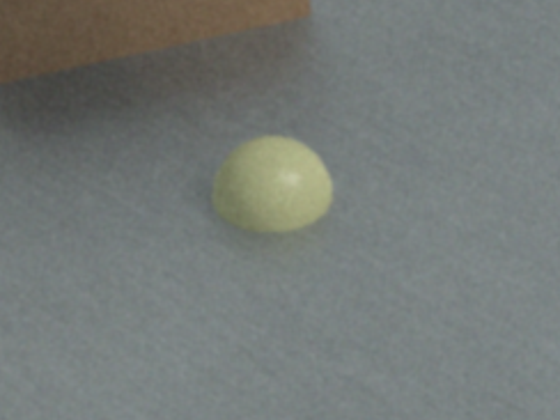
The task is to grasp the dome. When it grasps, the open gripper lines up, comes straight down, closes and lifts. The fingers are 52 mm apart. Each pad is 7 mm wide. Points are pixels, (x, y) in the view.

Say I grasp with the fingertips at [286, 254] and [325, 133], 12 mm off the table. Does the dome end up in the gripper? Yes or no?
No
